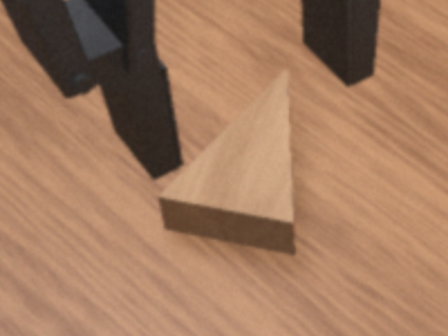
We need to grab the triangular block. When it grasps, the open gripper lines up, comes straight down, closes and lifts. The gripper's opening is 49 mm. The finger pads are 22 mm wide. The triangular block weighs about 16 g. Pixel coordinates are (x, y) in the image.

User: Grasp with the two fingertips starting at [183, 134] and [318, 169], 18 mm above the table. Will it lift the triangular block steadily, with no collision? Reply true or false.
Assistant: false
